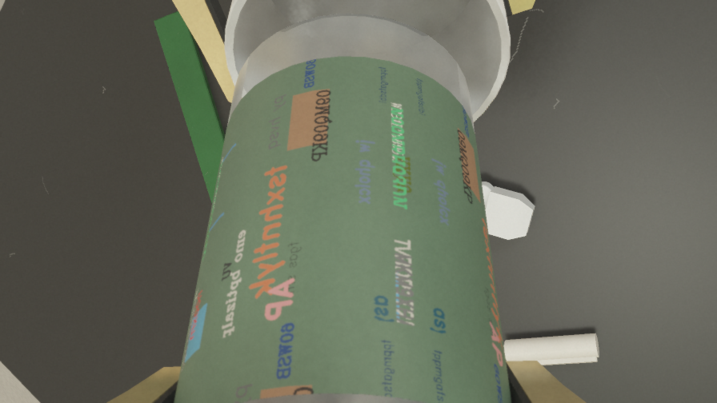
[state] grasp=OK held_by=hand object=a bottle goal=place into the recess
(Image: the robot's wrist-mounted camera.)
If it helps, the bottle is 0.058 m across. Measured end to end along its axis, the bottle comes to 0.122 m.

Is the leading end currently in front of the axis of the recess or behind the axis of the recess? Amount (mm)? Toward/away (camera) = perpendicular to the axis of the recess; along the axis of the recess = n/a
Behind, 6.3 mm
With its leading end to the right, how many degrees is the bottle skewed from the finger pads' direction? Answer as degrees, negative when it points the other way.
0
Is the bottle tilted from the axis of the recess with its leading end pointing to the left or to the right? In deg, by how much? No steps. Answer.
Left, 1°
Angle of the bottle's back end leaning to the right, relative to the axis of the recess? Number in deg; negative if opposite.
1
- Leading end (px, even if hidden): (351, 107)
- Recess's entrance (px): (366, 63)
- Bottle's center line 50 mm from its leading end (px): (347, 275)
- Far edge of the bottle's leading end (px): (349, 178)
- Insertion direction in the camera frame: [0.03, -0.77, 0.63]
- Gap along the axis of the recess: 9.2 mm
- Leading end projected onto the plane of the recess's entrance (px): (353, 82)
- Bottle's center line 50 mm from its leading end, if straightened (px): (343, 276)
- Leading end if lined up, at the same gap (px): (365, 88)
